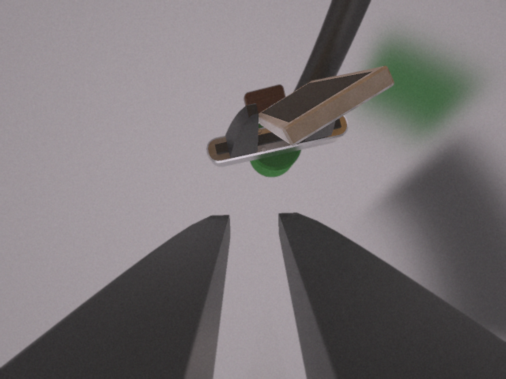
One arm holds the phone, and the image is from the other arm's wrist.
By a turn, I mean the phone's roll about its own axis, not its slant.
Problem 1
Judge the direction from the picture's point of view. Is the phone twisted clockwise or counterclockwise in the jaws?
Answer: counterclockwise
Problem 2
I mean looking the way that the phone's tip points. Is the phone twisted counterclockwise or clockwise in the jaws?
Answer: clockwise
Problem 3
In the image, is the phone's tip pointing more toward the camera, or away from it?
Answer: toward
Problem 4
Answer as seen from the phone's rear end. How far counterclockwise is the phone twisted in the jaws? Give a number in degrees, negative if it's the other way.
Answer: -19
